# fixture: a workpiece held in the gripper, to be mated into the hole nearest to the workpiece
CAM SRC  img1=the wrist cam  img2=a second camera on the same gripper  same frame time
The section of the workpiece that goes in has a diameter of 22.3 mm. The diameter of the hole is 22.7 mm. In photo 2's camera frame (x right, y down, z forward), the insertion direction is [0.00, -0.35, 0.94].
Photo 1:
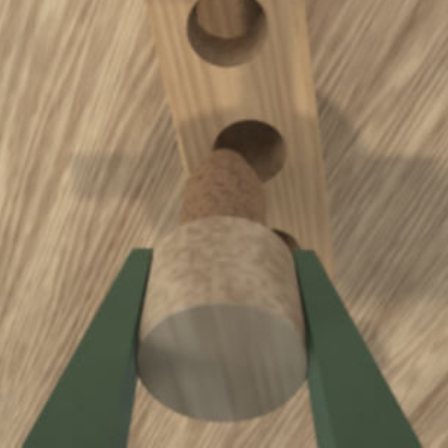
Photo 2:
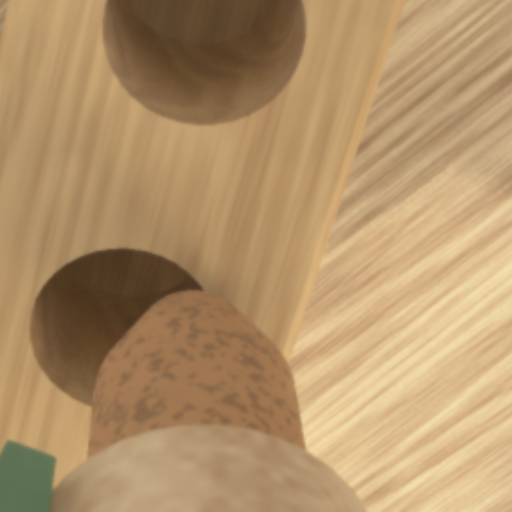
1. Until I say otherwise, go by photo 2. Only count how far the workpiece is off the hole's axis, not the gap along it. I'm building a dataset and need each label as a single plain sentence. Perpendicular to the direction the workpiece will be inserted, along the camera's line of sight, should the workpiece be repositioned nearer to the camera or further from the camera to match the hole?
It should be repositioned further from the camera.

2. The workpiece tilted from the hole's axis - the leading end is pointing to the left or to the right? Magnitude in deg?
1 deg left

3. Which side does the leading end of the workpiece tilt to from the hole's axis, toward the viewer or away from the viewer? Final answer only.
away

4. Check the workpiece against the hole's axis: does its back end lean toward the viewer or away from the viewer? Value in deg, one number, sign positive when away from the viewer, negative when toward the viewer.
-2
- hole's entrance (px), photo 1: (249, 153)
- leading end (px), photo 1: (224, 168)
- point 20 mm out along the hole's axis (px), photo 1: (252, 190)
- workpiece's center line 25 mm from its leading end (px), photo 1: (223, 222)
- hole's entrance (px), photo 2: (123, 332)
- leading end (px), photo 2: (192, 341)
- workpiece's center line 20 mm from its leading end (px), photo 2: (196, 436)
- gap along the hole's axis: 2.6 mm
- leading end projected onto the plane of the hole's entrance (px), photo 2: (192, 330)
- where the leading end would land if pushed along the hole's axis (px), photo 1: (224, 164)

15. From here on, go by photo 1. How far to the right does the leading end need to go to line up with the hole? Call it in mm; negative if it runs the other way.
+7.7

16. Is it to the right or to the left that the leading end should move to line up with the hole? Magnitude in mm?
7.7 mm right

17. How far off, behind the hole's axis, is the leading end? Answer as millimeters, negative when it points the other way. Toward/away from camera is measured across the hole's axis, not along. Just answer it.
+3.4
